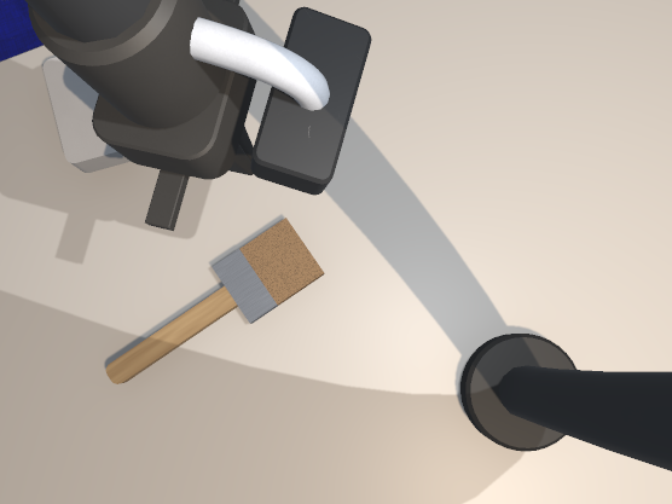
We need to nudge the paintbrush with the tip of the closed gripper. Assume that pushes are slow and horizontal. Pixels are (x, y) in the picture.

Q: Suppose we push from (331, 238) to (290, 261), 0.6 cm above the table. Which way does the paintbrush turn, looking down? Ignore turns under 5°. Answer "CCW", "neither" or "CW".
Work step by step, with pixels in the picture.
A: In the picture, it goes mostly left.
The center of mass is at (232, 295).
The push's line passes through the center of mass.
Pushing left, through the center of mass, slides it with almost no turn.
Answer: neither
